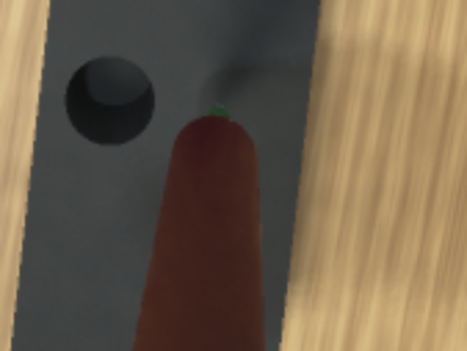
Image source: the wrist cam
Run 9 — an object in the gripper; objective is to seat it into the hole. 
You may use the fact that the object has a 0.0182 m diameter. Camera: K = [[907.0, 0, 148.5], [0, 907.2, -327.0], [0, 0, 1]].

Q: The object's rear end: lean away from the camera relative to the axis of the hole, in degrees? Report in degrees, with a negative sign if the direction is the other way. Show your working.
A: Leading end at [218, 107]
50 mm back along its center line: [211, 196]
If it were straight, that would be at [236, 234]
The difference has a component of 36.0 px toward the camera
At about 5.22 px/mm, that's 36.0 / 5.22 = 6.9 mm
Its rear end leans asin(6.9 / 50) = 8° that way, so its leading end points away from the camera
Final answer: -8
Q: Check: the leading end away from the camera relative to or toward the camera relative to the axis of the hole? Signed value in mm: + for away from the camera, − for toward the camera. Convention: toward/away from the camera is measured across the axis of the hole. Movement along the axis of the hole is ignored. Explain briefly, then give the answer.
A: Leading end at [218, 107], hole at [109, 100]
Gap along the axis ≈ 1.9 mm
Pushed straight in, it lands at [218, 103]
Its miss has a component of 3.7 px away from the camera
Scale that way ≈ 4.02 px/mm
Offset = 3.7 / 4.02 = 0.9 mm
Final answer: +0.9
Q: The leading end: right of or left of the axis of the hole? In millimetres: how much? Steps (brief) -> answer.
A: Leading end at [218, 107], hole at [109, 100]
Gap along the axis ≈ 1.9 mm
Pushed straight in, it lands at [218, 103]
Its miss has a component of 108.1 px right
Scale that way ≈ 4.03 px/mm
Offset = 108.1 / 4.03 = 26.8 mm
Final answer: Right, 26.8 mm
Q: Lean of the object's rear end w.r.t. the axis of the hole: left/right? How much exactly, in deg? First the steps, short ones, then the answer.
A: Leading end at [218, 107]
50 mm back along its center line: [211, 196]
If it were straight, that would be at [236, 234]
The difference has a component of 24.1 px left
At about 5.24 px/mm, that's 24.1 / 5.24 = 4.6 mm
Its rear end leans asin(4.6 / 50) = 5° that way, so its leading end points right
Final answer: Left, 5°
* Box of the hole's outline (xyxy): [65, 56, 154, 145]
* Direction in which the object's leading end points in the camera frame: [0.10, 0.13, 0.99]
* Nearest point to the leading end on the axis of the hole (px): [109, 104]
